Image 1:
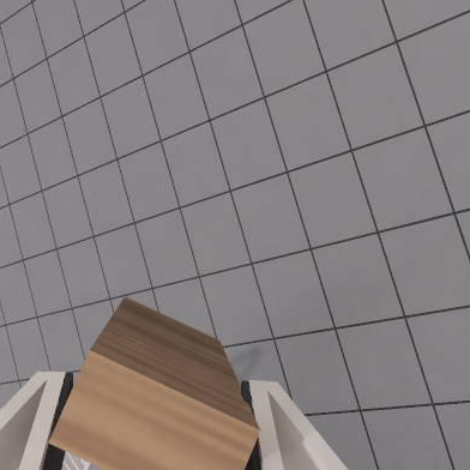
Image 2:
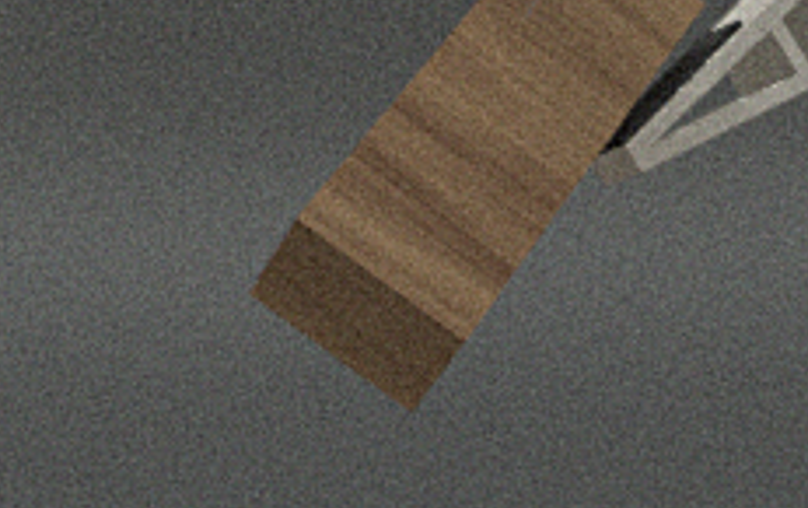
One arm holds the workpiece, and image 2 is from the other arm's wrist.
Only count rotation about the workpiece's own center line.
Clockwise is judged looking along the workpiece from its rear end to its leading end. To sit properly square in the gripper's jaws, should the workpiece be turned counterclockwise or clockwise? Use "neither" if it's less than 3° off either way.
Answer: counterclockwise
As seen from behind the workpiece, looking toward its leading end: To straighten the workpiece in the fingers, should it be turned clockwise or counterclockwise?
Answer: counterclockwise
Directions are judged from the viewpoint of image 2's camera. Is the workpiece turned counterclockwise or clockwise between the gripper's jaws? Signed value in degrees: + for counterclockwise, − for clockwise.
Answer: +22
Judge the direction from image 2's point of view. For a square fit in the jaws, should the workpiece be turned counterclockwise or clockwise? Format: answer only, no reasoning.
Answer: clockwise
